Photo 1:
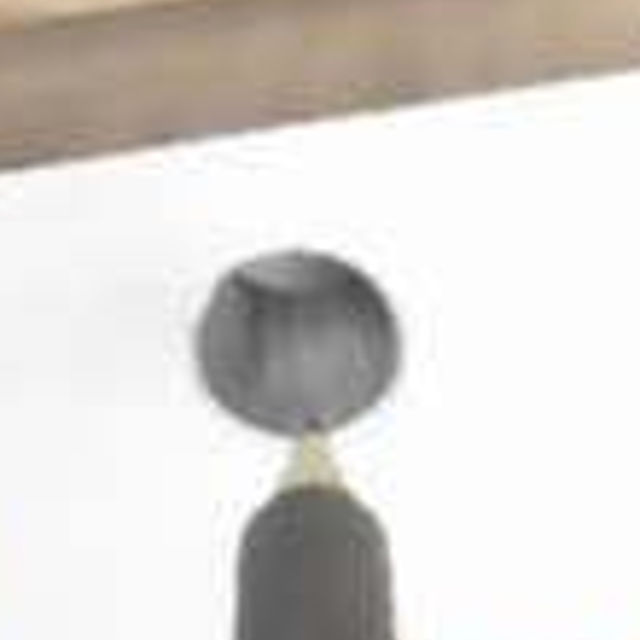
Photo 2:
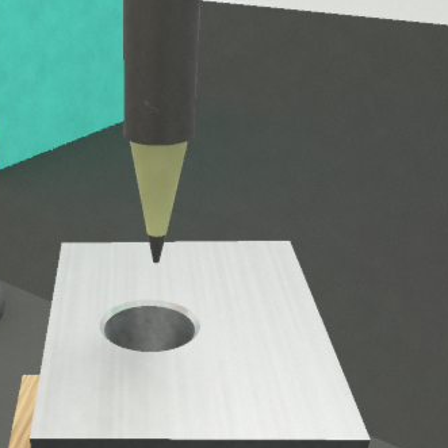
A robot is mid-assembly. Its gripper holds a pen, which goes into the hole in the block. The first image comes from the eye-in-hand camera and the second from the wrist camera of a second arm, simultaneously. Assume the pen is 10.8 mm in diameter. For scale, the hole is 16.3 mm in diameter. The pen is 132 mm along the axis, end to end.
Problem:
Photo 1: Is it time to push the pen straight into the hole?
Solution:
Yes. It's lined up and straight, so slide it straight in.
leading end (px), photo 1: (311, 423)
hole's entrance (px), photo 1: (297, 351)
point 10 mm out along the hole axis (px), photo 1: (297, 403)
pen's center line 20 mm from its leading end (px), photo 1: (313, 544)
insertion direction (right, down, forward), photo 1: [0.00, -0.34, 0.94]
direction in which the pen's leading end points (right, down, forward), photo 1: [0.00, -0.34, 0.94]
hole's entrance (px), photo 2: (149, 324)
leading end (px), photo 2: (156, 261)
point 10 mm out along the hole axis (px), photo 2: (150, 274)
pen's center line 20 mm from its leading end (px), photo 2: (158, 144)
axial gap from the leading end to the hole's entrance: 11.9 mm
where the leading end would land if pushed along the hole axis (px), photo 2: (154, 321)
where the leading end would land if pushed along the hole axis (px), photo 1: (311, 360)
